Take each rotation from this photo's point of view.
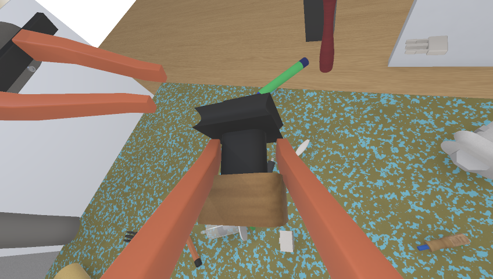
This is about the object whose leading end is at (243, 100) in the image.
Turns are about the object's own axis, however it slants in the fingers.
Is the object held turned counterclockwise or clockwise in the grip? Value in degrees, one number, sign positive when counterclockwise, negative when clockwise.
19
